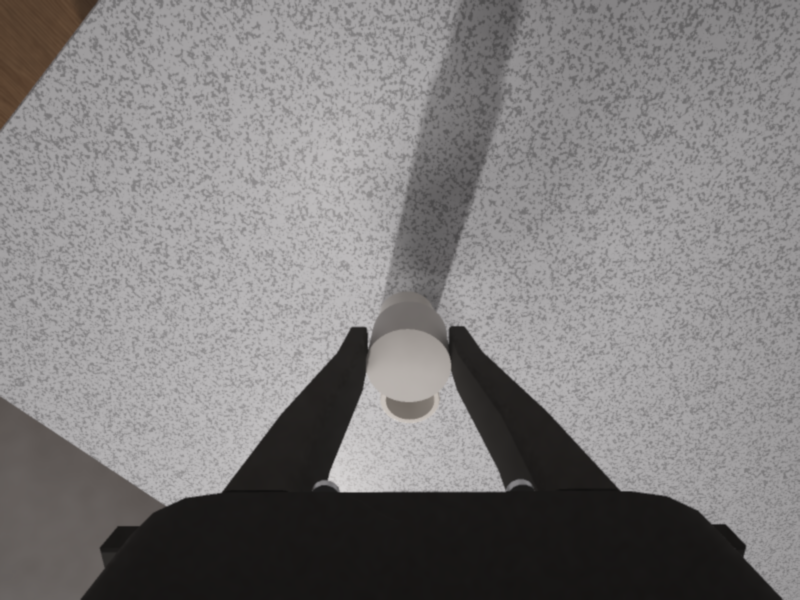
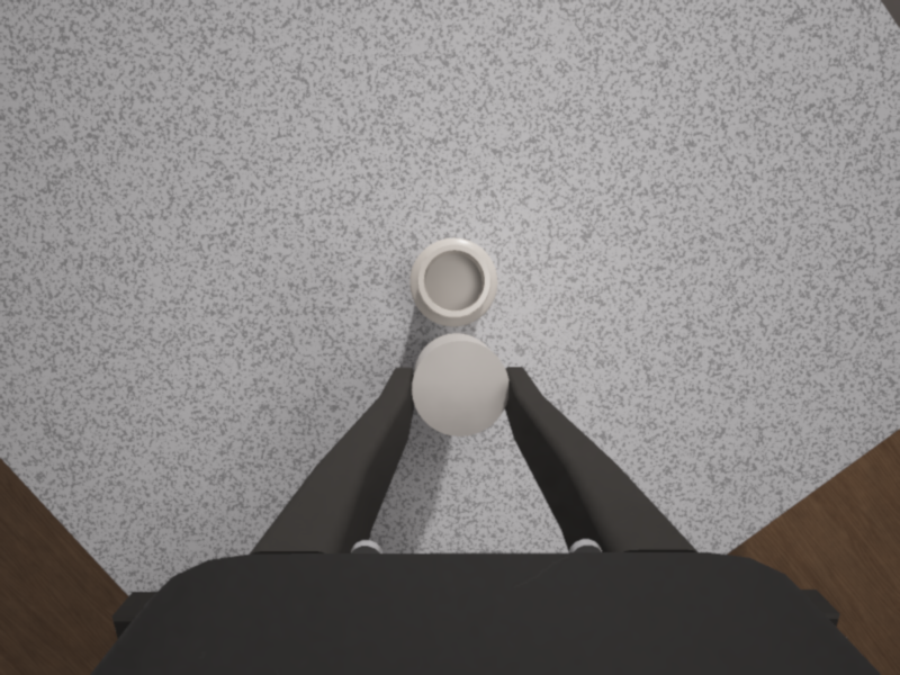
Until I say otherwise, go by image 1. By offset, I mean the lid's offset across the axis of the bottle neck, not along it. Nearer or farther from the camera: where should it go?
farther
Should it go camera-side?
No.
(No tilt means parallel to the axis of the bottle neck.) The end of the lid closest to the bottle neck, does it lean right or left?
It leans right.
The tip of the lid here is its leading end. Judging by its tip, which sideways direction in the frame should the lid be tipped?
Left
